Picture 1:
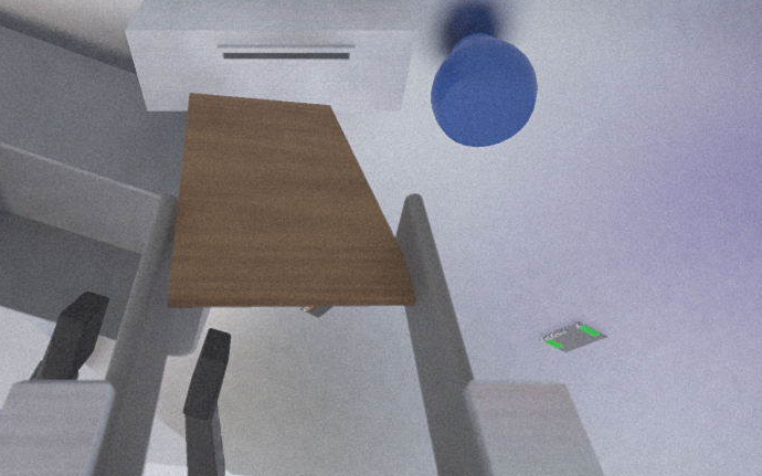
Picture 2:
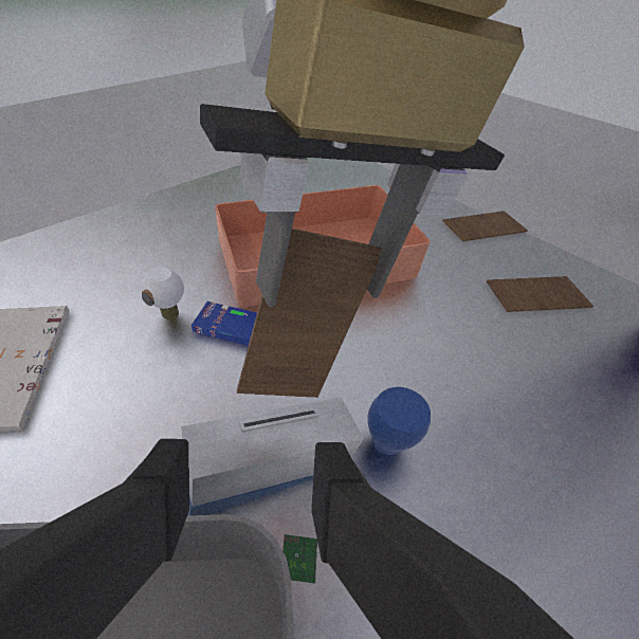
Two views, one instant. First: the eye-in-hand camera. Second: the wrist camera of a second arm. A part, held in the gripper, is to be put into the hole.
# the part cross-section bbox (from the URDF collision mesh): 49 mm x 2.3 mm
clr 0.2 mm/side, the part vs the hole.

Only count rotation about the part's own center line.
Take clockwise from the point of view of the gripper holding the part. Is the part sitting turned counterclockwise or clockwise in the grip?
Clockwise
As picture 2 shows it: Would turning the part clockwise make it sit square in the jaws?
No
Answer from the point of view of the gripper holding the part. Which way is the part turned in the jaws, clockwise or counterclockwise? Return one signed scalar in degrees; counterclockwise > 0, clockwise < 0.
-9
